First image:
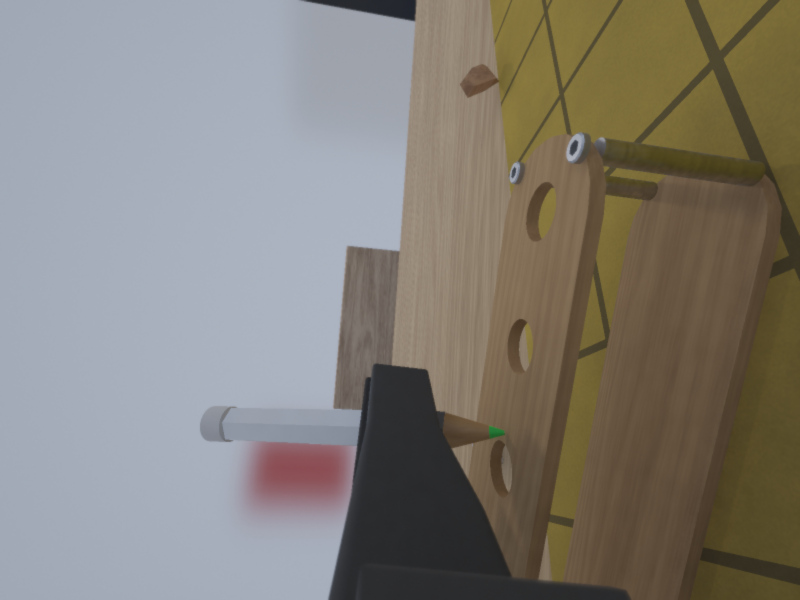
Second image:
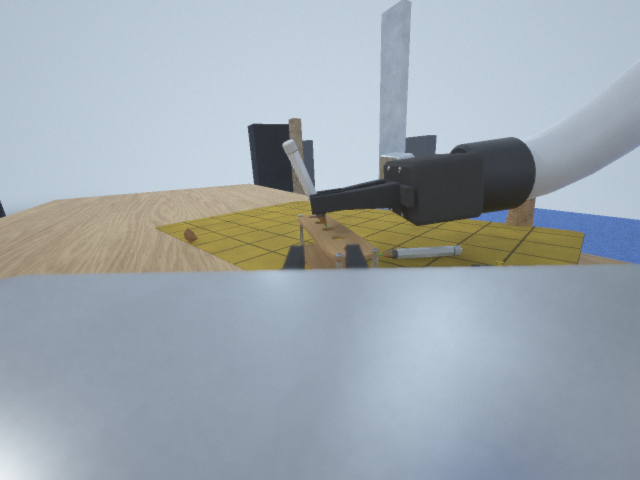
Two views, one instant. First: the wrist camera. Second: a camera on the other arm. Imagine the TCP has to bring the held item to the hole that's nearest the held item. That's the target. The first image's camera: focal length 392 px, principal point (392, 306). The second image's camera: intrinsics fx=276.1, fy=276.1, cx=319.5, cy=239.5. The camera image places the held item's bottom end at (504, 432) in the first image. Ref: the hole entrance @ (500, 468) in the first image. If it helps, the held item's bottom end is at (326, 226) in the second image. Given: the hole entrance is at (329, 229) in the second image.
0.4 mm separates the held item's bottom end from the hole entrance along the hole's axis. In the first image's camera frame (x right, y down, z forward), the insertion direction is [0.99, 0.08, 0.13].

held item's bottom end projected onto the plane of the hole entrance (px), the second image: (326, 227)
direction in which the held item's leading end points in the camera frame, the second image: [0.37, 0.76, 0.54]
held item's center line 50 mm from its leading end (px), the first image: (325, 427)
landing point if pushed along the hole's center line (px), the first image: (506, 432)

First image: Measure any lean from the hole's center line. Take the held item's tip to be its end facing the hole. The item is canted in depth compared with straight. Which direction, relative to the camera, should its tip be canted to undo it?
Away from the camera

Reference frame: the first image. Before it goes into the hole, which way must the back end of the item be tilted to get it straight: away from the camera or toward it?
The back end must be tilted 26° toward the camera.
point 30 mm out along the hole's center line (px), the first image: (384, 464)

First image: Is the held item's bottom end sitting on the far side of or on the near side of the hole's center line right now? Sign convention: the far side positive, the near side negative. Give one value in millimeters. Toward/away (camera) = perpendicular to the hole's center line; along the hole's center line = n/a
-4.7
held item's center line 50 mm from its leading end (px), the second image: (307, 184)

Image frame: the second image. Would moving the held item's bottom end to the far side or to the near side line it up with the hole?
near side
